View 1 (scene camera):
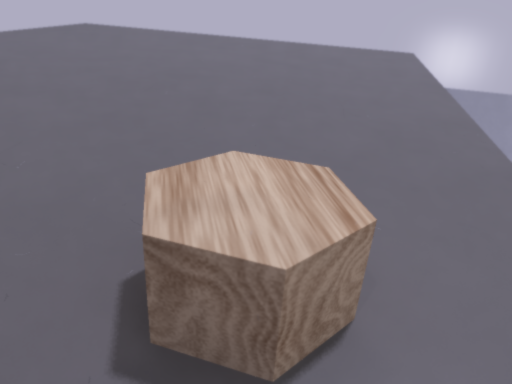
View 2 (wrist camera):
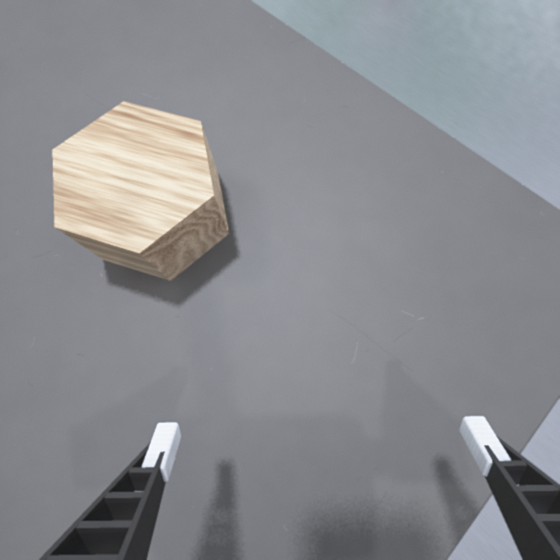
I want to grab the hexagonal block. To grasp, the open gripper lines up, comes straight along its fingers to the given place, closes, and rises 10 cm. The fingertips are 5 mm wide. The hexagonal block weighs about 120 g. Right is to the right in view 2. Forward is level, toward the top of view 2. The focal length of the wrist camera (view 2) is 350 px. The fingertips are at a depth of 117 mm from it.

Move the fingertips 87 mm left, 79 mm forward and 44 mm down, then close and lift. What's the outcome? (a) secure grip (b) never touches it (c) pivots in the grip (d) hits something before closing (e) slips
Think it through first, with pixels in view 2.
Open fingertips: (55, 258) and (231, 253)
Their height above the table: 16 mm
Way in: clear.
The fingers overlap it by 14 mm from their tips.
They meet a corner or a slope.
That's too steep for friction to hold.
Answer: e

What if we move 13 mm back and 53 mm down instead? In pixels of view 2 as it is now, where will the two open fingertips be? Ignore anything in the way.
(211, 446) and (411, 442)

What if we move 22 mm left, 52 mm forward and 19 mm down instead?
(153, 293) and (370, 287)
